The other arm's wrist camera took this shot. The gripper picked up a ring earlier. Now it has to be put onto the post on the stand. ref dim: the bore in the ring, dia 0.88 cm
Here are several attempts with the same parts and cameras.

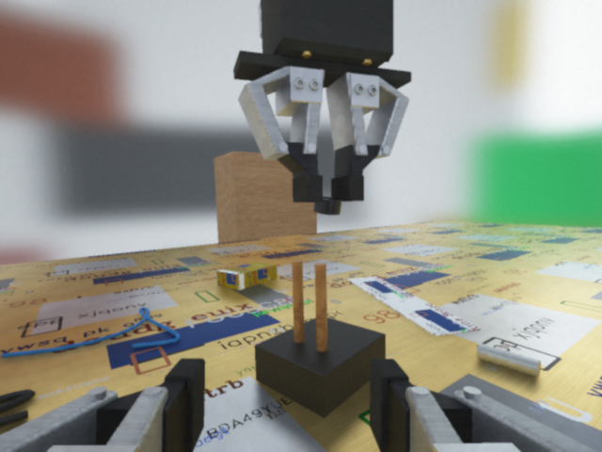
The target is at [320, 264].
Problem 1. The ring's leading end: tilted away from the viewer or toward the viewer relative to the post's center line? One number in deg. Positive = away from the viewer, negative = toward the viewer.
7

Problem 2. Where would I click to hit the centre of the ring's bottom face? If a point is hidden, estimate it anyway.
[326, 212]

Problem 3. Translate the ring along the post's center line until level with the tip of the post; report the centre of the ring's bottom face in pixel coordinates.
[327, 263]

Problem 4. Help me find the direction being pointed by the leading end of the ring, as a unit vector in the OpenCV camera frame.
[-0.10, 0.97, 0.22]

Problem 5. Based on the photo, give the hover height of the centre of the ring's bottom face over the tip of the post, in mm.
29.7 mm

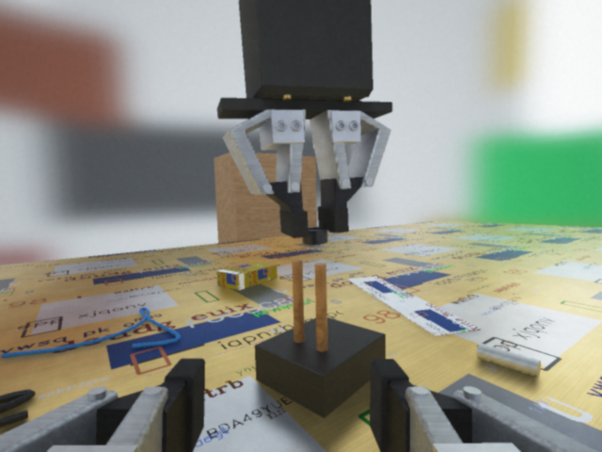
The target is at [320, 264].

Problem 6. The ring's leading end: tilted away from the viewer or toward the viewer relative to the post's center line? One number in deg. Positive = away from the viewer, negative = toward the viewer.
3

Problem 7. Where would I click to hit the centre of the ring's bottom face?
[315, 242]

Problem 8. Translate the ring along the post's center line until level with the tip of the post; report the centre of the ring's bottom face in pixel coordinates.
[315, 261]

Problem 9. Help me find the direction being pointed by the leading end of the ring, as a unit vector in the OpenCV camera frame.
[0.06, 0.99, 0.14]

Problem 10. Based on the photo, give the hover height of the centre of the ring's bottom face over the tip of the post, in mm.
11.8 mm

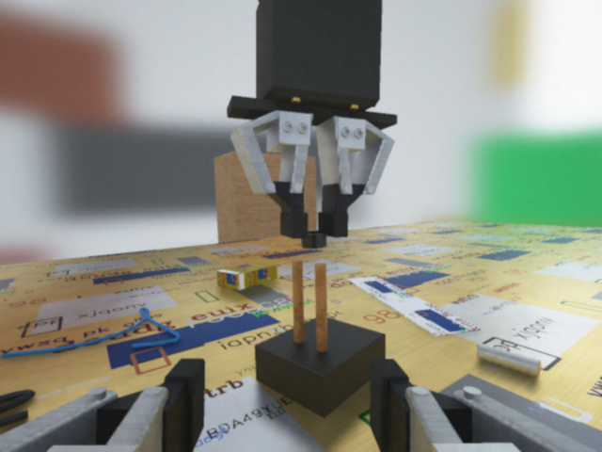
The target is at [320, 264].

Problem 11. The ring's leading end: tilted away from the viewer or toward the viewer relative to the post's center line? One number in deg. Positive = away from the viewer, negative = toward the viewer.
2

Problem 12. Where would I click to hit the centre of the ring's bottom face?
[314, 246]

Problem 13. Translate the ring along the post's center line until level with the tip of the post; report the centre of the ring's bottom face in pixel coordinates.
[314, 261]

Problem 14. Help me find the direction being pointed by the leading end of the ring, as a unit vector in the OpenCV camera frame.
[0.05, 0.99, 0.13]

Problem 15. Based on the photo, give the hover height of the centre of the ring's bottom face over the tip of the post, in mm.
9.5 mm

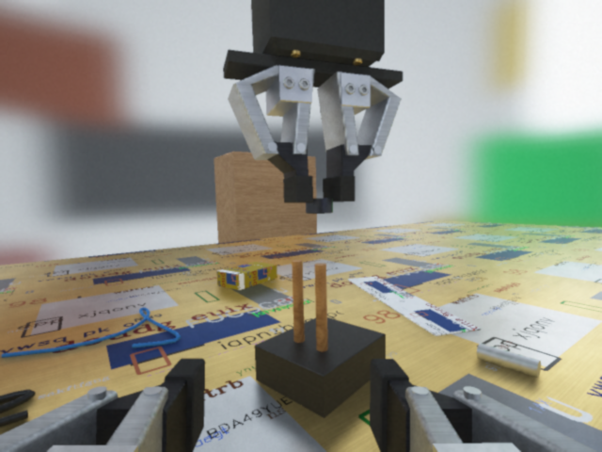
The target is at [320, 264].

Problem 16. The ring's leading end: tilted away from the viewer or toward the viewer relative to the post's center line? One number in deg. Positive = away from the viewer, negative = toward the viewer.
0

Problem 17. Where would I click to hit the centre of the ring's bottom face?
[319, 213]

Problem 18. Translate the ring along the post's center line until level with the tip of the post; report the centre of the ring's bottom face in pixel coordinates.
[320, 264]

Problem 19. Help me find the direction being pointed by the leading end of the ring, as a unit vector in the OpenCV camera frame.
[0.03, 1.00, 0.09]

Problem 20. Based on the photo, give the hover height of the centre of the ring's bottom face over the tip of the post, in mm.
29.7 mm

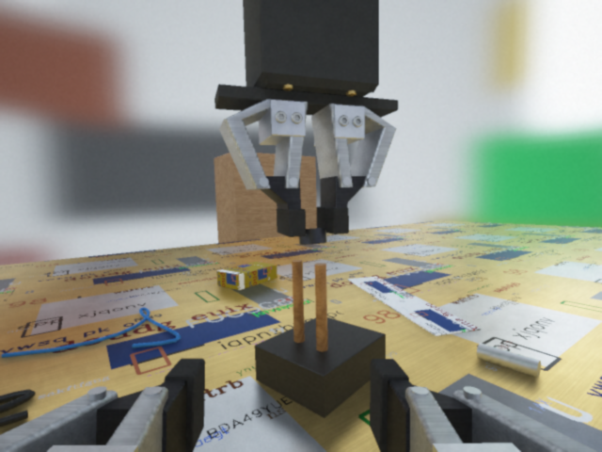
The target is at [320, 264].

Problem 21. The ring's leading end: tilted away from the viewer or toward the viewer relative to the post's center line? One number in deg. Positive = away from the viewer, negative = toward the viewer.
-7

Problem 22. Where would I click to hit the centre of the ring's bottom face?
[313, 243]

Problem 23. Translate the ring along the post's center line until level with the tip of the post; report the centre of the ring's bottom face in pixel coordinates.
[313, 266]

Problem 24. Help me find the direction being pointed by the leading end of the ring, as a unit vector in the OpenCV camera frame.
[0.07, 1.00, -0.03]

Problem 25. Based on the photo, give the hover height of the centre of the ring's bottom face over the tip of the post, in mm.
12.7 mm

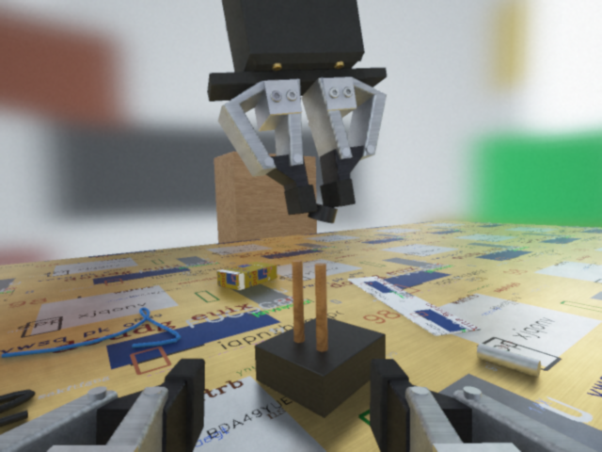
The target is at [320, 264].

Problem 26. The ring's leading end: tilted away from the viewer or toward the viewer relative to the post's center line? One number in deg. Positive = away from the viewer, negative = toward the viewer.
1

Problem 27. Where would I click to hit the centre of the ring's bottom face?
[320, 220]

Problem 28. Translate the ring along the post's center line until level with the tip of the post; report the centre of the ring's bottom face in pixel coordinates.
[321, 264]

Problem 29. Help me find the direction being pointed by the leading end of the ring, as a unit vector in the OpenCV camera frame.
[-0.24, 0.96, 0.12]

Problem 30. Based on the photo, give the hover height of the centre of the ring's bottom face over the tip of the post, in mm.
25.7 mm

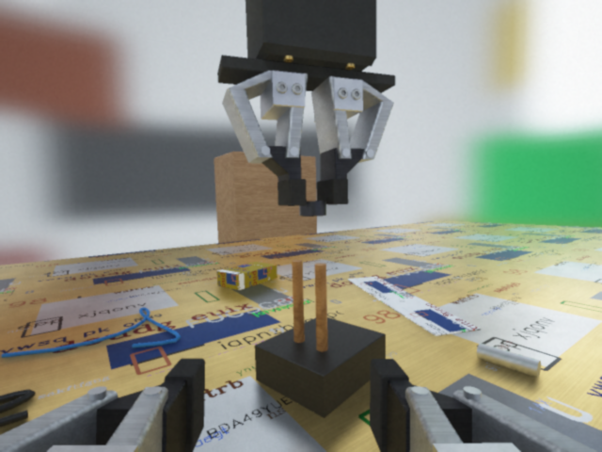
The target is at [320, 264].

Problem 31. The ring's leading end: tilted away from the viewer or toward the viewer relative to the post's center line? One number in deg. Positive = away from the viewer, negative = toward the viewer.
0

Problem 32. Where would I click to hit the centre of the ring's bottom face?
[313, 215]

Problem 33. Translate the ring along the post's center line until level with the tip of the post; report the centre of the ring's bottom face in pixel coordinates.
[314, 263]

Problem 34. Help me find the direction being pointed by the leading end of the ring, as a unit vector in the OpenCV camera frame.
[0.03, 1.00, 0.09]

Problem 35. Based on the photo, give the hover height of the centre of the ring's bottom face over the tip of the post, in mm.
28.2 mm

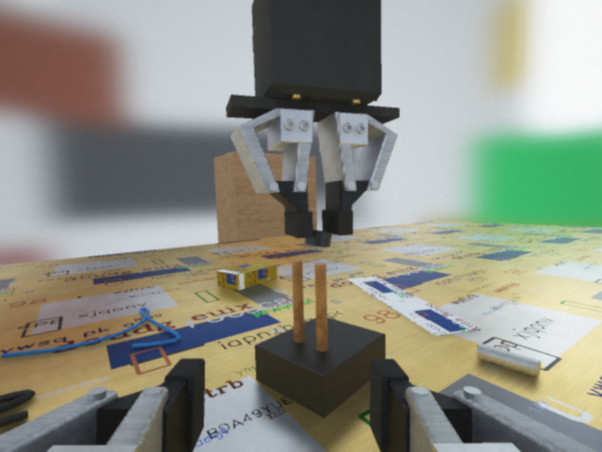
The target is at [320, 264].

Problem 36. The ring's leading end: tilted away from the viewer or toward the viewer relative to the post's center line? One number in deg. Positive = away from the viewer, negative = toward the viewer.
-3

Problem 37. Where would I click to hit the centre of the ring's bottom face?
[317, 245]

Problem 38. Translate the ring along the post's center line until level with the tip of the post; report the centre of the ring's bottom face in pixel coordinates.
[317, 262]

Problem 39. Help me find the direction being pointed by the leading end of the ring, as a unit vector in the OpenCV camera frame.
[-0.14, 0.99, 0.04]

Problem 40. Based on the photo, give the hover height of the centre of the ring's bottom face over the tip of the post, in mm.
10.7 mm
